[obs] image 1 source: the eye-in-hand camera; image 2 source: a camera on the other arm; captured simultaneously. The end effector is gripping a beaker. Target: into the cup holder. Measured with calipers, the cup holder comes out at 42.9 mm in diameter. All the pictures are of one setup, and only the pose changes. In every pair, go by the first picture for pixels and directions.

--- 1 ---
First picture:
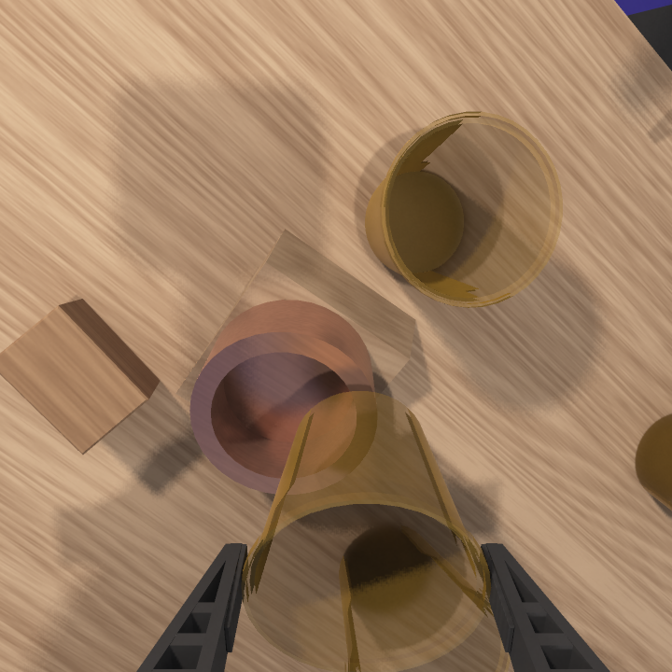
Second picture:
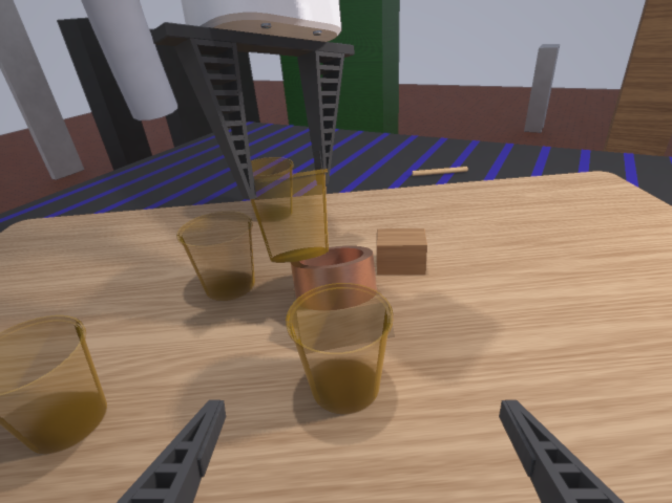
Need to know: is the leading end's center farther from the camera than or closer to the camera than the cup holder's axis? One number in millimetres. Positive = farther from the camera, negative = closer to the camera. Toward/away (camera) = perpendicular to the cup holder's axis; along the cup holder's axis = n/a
4.0
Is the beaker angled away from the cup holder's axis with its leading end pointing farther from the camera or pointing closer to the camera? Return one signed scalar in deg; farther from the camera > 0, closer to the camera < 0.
-3
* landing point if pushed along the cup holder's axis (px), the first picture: (358, 434)
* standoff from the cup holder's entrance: 6.4 mm

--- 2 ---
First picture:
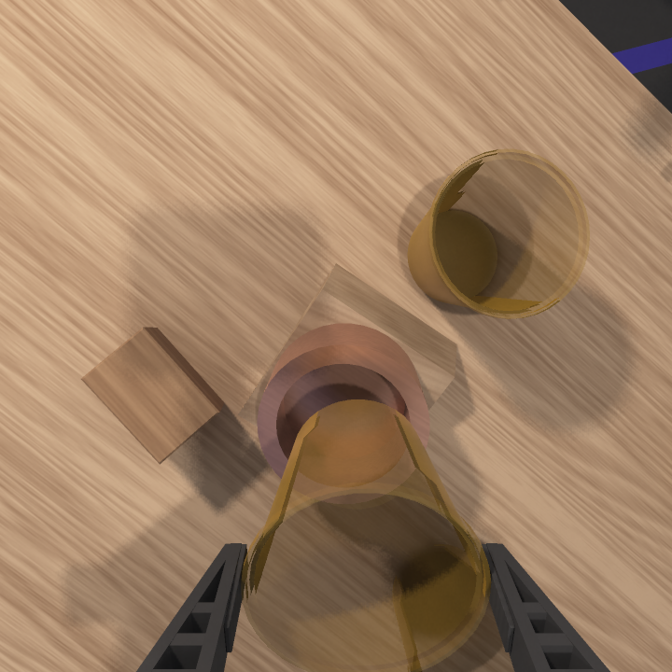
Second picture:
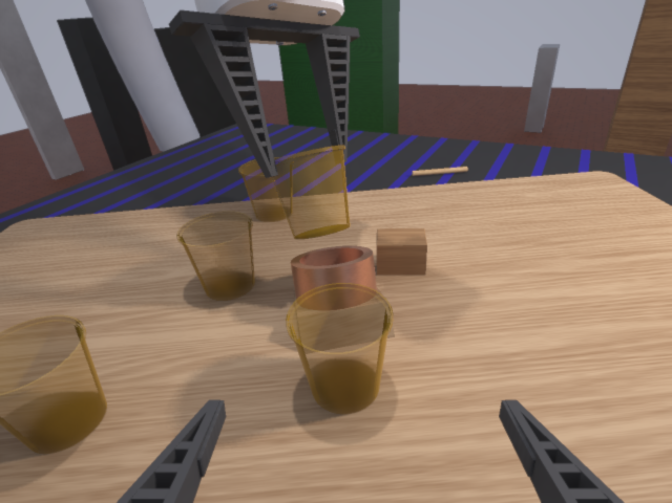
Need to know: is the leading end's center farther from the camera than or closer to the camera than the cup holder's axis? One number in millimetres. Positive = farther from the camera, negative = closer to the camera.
1.0
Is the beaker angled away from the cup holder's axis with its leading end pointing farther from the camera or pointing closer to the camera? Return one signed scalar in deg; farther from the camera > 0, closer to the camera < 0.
-6
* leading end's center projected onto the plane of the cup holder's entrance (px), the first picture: (356, 430)
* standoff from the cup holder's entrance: 17.5 mm

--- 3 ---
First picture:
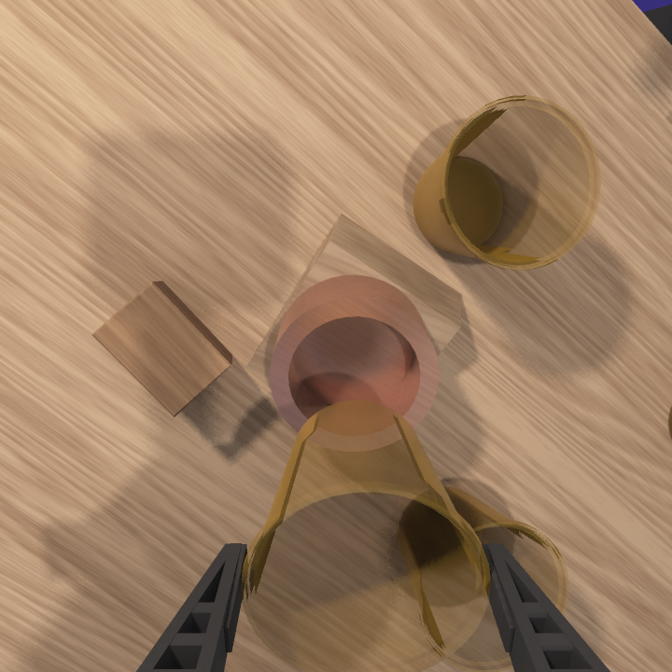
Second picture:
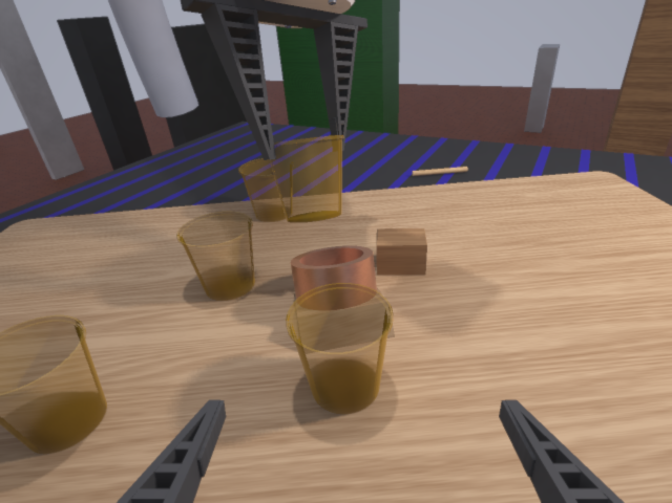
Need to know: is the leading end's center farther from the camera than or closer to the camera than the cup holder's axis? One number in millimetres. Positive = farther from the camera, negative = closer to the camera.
12.7
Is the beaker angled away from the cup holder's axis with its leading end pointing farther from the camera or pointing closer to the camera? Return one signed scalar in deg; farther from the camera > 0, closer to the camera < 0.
0
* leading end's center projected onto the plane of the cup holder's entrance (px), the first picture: (353, 413)
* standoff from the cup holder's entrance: 26.2 mm

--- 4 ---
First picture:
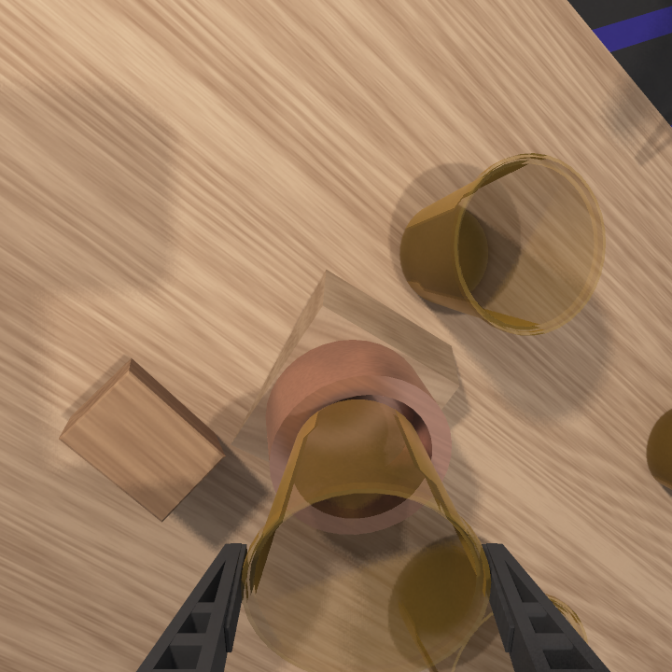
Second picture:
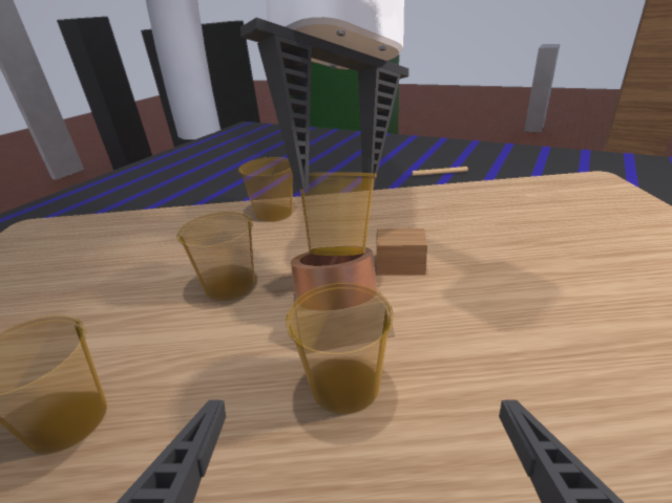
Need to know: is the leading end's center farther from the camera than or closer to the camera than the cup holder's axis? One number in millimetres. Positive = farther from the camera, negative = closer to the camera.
-3.7
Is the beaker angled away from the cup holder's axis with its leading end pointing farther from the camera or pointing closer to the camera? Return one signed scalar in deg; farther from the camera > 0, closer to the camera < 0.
3
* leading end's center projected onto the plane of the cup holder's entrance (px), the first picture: (355, 451)
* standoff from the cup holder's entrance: 3.0 mm

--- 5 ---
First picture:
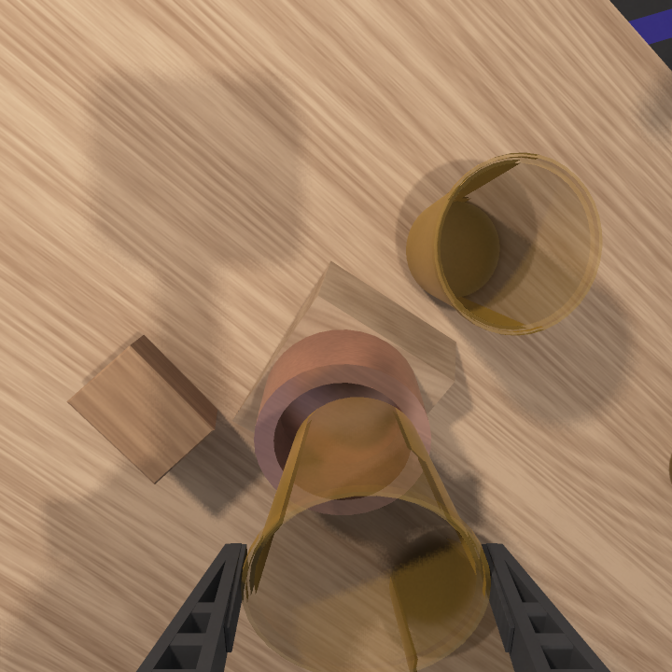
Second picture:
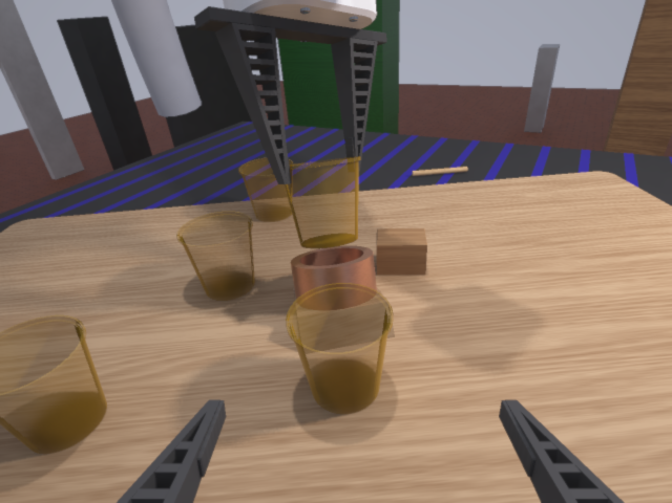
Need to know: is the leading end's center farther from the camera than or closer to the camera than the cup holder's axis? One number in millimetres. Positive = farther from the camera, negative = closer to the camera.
-4.3
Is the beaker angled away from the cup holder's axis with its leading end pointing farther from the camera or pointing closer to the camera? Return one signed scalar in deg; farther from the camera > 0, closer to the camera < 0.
0
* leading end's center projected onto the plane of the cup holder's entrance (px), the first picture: (355, 431)
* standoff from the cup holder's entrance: 11.8 mm

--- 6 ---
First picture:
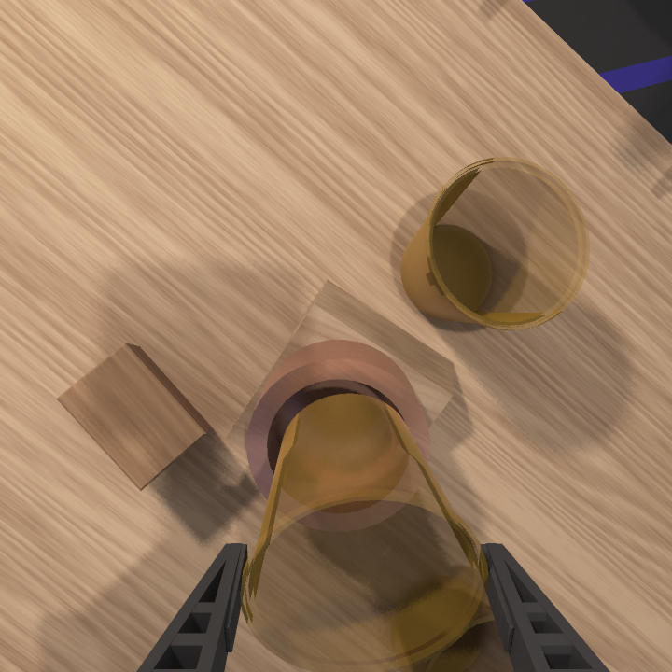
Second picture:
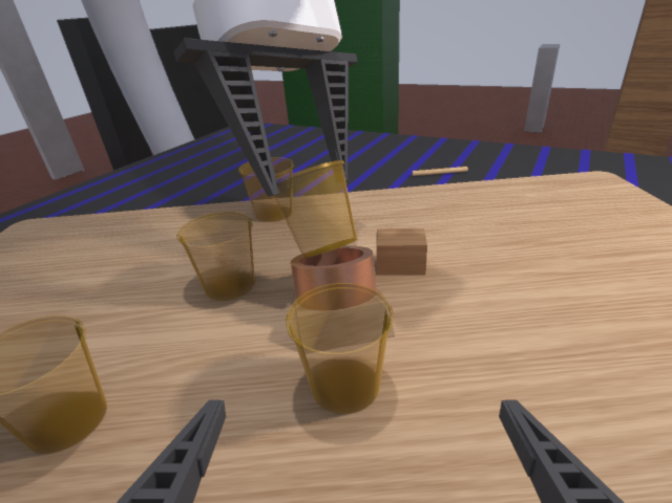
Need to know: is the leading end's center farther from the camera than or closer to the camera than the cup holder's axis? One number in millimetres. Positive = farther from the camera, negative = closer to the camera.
-2.2
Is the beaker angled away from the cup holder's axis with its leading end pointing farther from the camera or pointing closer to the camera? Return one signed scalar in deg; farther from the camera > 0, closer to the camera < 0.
-13
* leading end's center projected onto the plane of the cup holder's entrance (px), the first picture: (346, 440)
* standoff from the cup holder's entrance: 6.5 mm
